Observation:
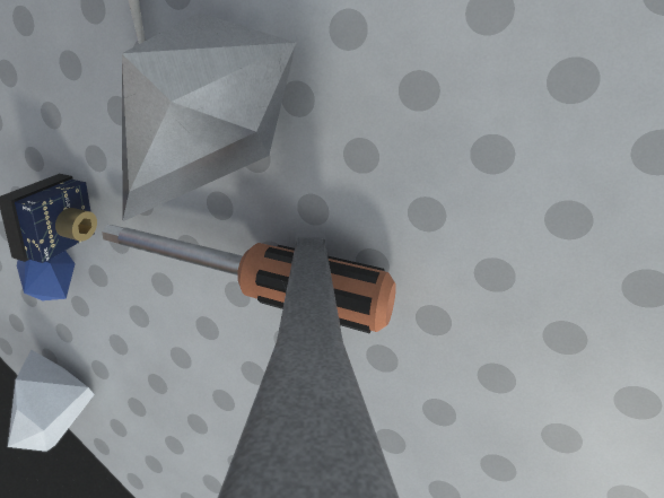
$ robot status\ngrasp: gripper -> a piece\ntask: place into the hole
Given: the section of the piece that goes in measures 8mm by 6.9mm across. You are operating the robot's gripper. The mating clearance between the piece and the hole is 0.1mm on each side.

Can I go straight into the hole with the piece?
Yes. It's lined up and straight, so guide it straight in.
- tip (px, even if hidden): [107, 232]
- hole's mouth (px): [85, 226]
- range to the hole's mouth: 23.8 cm
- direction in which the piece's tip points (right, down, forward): [-0.92, -0.14, 0.35]
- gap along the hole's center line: 13.8 mm
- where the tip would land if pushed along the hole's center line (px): [85, 226]
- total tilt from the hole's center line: 0°
